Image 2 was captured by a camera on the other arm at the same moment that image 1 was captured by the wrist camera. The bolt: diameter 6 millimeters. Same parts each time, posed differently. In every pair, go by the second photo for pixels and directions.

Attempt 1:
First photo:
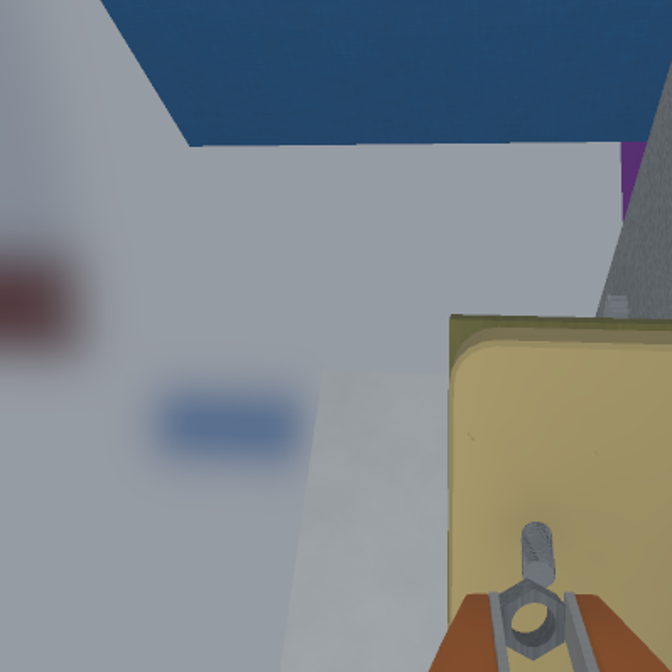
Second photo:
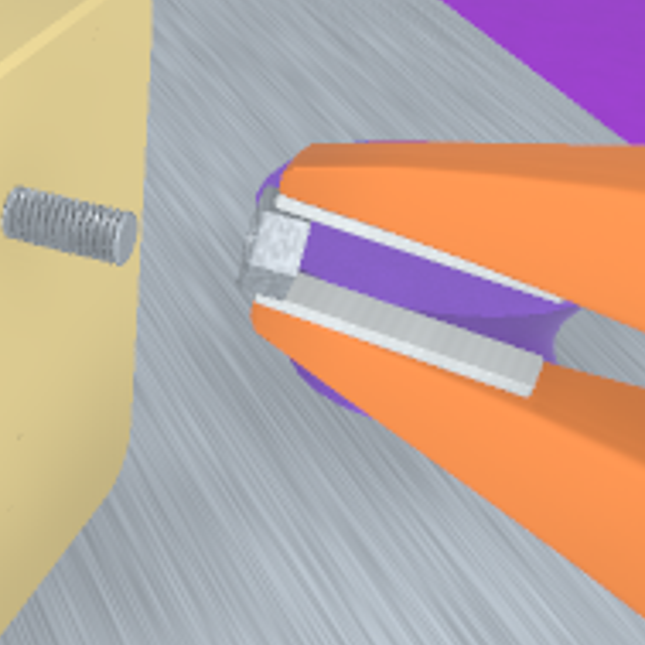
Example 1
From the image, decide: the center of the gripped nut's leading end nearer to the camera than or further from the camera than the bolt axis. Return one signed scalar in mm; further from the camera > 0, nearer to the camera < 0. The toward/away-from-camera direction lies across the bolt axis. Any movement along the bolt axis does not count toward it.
1
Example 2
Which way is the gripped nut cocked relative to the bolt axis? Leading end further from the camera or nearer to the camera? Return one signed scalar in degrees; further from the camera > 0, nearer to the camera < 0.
-20
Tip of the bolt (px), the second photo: [127, 239]
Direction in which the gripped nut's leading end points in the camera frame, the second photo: [-0.96, -0.26, -0.06]

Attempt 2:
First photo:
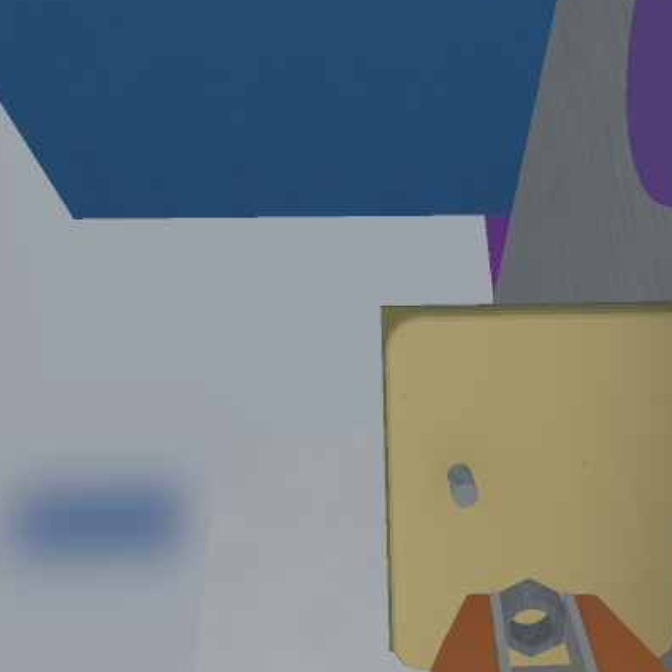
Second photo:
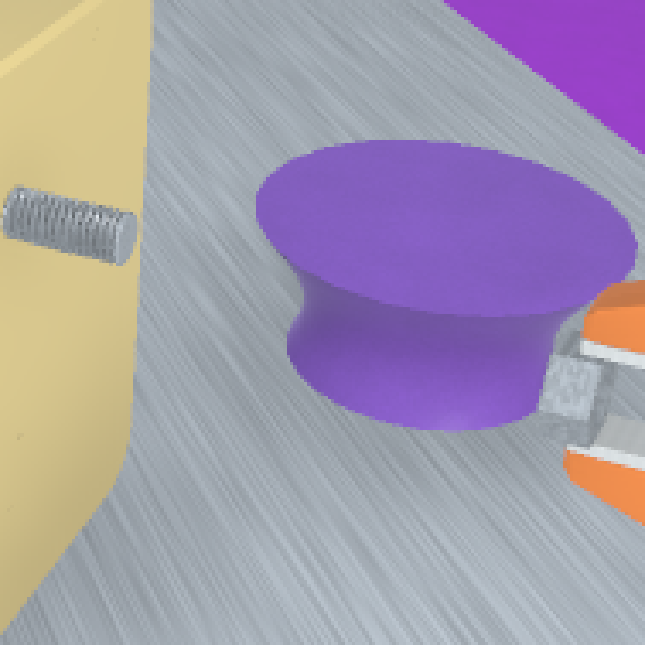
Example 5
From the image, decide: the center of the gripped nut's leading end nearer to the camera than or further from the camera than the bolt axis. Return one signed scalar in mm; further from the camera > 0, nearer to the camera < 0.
3
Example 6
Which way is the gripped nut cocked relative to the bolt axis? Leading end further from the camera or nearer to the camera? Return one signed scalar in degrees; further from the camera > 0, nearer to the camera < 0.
7
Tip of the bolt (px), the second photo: [127, 239]
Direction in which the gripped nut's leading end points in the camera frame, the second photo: [-0.88, -0.24, 0.40]

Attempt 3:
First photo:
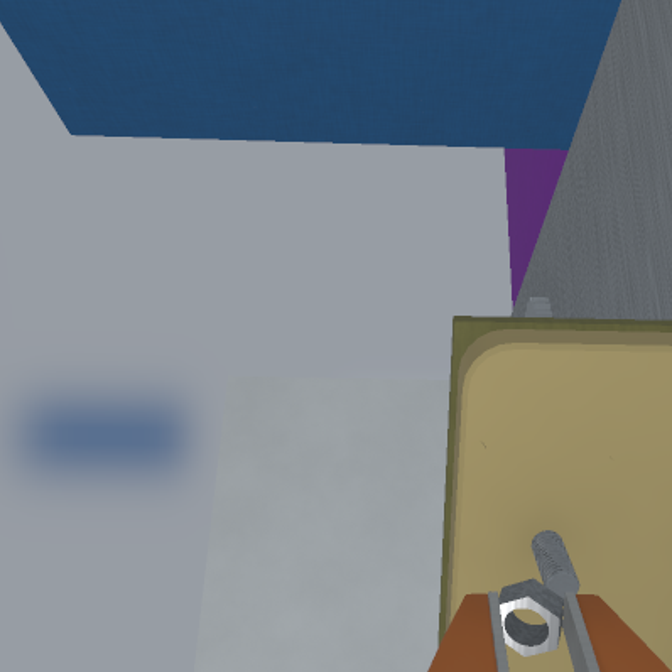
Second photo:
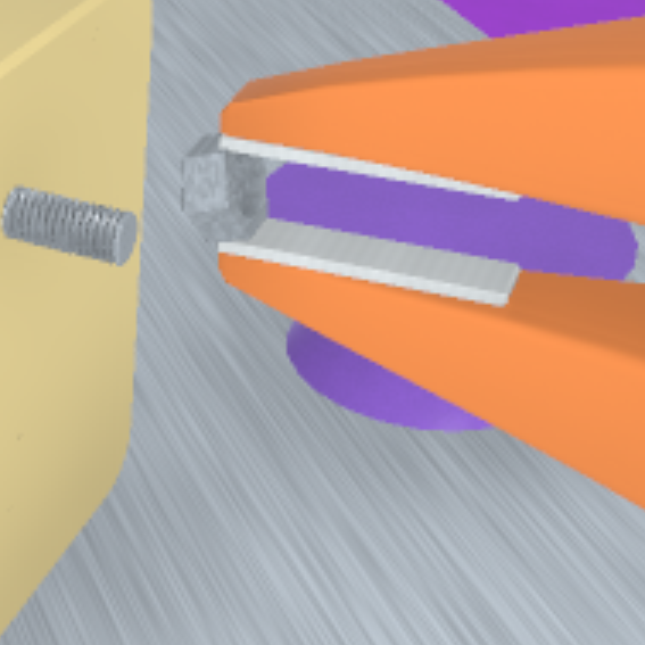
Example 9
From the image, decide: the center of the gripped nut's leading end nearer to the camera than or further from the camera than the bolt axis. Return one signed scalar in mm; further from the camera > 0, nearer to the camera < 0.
-2
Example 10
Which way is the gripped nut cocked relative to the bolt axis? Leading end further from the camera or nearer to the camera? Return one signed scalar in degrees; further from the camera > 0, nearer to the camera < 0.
10
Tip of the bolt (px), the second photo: [127, 239]
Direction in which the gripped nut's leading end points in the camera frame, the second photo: [-0.88, 0.05, 0.46]

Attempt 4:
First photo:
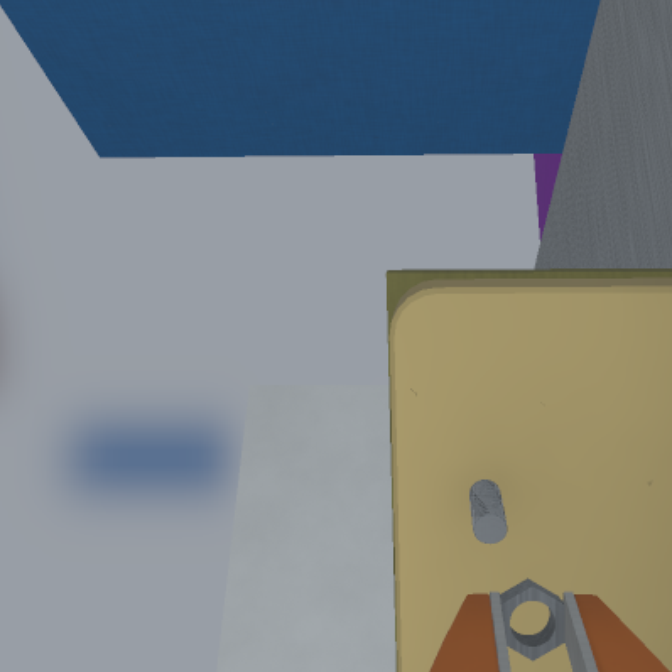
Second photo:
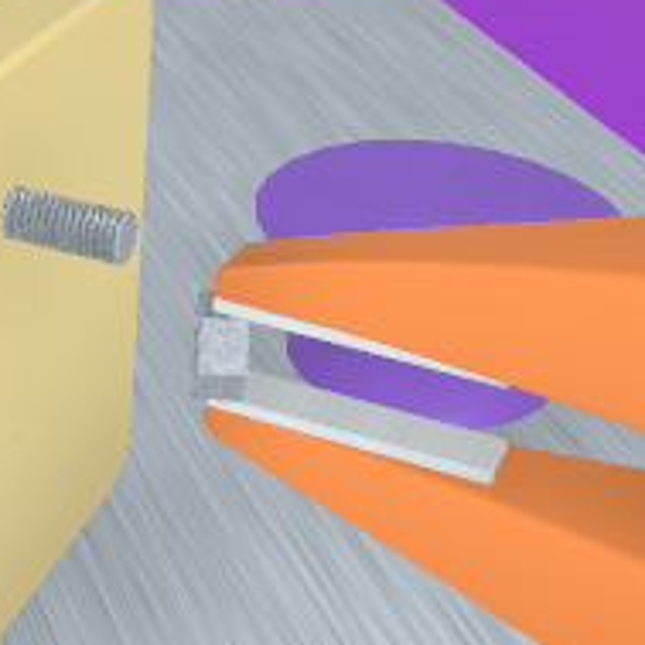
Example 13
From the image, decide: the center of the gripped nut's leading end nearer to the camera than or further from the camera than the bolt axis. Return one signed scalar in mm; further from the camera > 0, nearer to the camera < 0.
-4
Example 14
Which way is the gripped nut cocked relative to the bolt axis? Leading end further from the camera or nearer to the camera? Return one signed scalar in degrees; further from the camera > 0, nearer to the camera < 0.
-18
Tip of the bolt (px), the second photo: [127, 239]
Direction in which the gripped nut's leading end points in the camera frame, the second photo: [-1.00, -0.07, -0.01]

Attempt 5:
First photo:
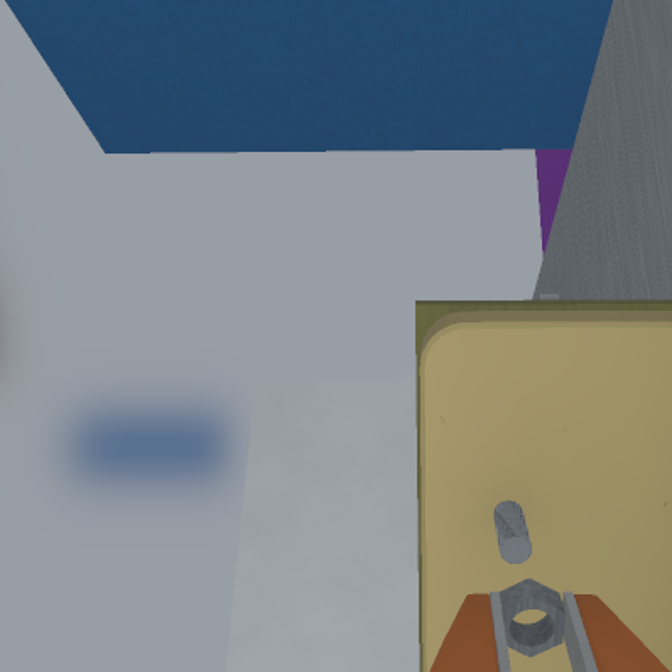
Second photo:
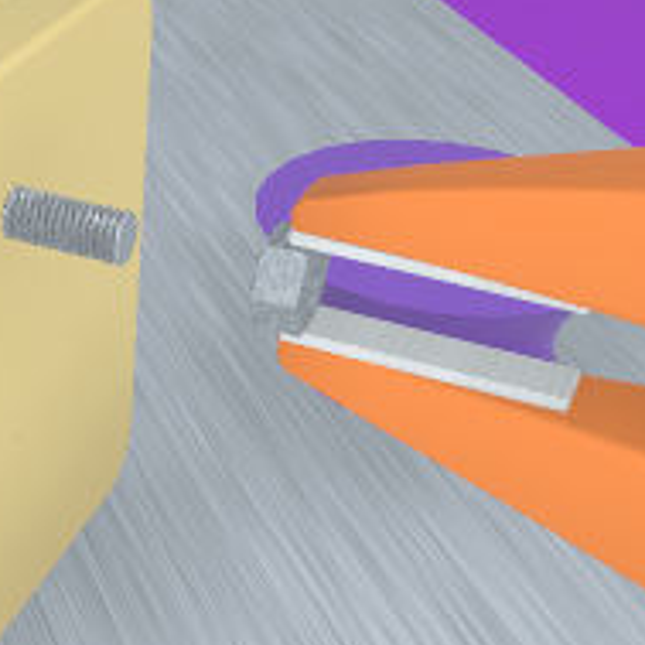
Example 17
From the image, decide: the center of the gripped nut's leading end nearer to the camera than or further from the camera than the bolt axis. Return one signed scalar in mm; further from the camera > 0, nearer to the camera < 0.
0
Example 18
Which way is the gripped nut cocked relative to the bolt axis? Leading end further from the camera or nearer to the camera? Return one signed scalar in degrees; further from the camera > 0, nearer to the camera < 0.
0
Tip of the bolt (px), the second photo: [127, 239]
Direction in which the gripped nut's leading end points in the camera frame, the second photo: [-0.92, -0.25, 0.29]

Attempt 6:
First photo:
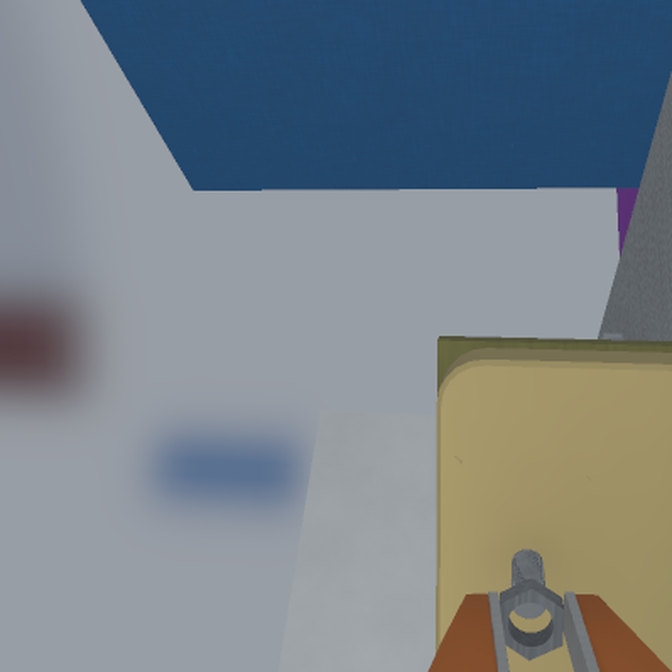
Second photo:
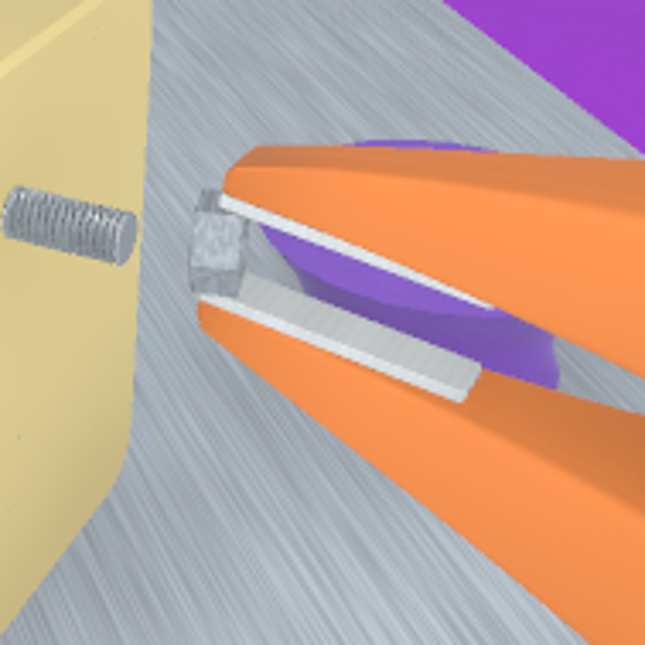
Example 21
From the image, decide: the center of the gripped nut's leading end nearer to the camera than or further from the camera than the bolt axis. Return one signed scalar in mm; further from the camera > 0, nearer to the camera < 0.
3
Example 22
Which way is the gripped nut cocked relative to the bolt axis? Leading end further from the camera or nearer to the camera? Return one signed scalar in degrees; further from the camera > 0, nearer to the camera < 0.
-11
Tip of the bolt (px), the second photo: [127, 239]
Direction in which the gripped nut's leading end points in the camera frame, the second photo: [-0.99, -0.12, 0.12]
